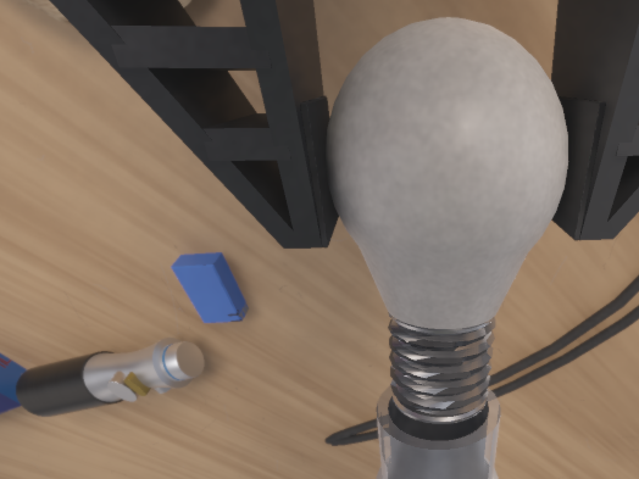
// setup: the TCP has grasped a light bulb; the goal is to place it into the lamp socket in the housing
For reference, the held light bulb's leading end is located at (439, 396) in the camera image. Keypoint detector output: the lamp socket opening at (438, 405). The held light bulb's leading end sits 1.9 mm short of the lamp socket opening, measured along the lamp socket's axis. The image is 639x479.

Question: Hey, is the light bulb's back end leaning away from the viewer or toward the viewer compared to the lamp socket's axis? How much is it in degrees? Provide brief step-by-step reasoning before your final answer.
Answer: If it were straight, the light bulb would be seen about 53° from end-on
It's seen about 55° from end-on
Its back end leans 55 - 53 = 2° away from the viewer, so its leading end points toward the viewer
Final answer: 2° away
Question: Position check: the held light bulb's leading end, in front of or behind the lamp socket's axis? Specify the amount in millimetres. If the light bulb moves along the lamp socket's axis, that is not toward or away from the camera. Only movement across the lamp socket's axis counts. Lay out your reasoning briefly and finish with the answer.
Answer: Leading end at (439, 396), lamp socket at (438, 405)
Gap along the axis ≈ 1.9 mm
Pushed straight in, it lands at (439, 404)
Its miss has a component of 0.9 px away from the viewer
Scale that way ≈ 3.57 px/mm
Offset = 0.9 / 3.57 = 0.3 mm
Final answer: 0.3 mm behind
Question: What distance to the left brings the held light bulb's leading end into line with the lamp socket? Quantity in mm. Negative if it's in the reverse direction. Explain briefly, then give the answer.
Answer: Leading end at (439, 396), lamp socket at (438, 405)
Gap along the axis ≈ 1.9 mm
Pushed straight in, it lands at (439, 404)
Its miss has a component of 1.0 px to the right
Scale that way ≈ 5.68 px/mm
Offset = 1.0 / 5.68 = 0.2 mm
Final answer: 0.2
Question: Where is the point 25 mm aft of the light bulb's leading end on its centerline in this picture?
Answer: (443, 253)
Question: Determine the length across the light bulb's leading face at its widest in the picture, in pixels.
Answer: 88
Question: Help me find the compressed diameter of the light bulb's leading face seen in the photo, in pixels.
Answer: 51
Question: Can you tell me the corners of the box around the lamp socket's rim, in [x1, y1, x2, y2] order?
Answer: [388, 377, 488, 440]
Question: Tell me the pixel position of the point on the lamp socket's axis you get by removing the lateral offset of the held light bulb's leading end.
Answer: (438, 397)
